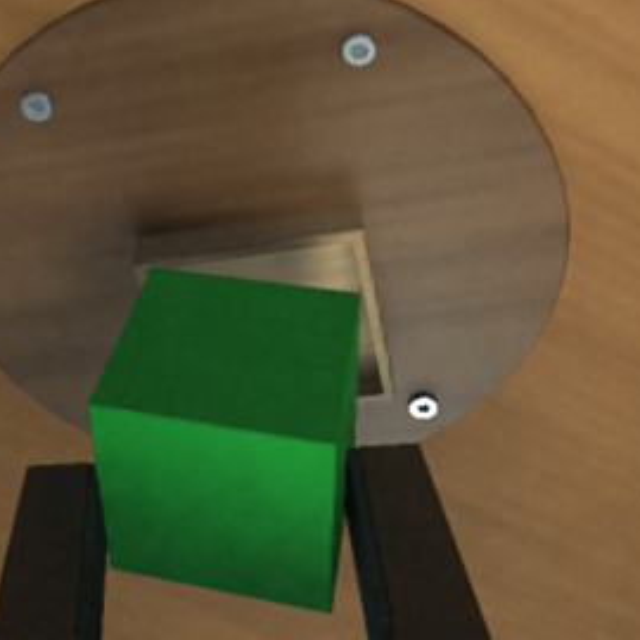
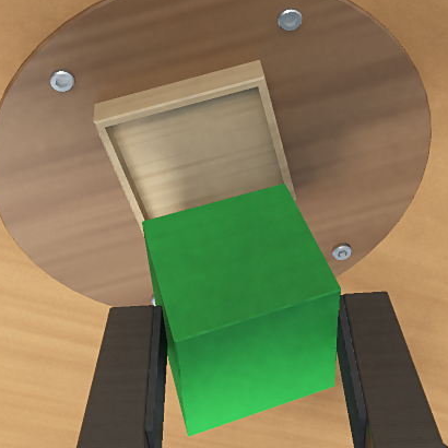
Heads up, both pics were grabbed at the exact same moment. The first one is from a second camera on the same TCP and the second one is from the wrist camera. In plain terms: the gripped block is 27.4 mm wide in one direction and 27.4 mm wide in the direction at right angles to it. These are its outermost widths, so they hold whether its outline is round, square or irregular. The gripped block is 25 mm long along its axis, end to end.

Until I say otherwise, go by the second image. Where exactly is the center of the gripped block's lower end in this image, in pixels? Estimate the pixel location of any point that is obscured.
(218, 250)
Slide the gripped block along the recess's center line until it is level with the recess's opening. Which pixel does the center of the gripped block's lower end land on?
(211, 197)
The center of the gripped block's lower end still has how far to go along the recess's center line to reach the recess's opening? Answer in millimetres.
14.5 mm
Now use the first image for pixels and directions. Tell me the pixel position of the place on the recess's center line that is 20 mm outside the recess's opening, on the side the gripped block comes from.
(268, 441)
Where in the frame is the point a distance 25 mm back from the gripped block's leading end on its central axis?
(212, 513)
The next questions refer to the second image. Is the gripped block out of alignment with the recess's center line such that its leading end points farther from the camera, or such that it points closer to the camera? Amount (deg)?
closer, 2°
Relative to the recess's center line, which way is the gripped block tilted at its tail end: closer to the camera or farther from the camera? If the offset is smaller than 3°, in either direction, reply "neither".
neither
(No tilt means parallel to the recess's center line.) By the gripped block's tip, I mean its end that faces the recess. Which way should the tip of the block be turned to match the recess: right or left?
Right
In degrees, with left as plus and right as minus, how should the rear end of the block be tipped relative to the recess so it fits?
+10°
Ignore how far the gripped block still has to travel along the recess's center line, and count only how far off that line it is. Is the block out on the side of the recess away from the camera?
Yes
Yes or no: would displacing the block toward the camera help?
Yes
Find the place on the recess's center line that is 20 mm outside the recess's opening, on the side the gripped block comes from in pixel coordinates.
(210, 238)
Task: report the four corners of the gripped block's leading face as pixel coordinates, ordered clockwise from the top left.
(141, 220), (284, 182), (284, 276), (157, 315)
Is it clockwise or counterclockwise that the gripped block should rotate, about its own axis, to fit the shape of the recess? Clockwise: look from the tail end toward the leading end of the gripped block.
counterclockwise
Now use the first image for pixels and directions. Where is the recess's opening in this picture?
(268, 334)
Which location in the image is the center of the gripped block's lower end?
(256, 358)
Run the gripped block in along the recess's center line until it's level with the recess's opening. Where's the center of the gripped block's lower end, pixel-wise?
(257, 286)
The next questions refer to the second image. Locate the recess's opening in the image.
(201, 164)
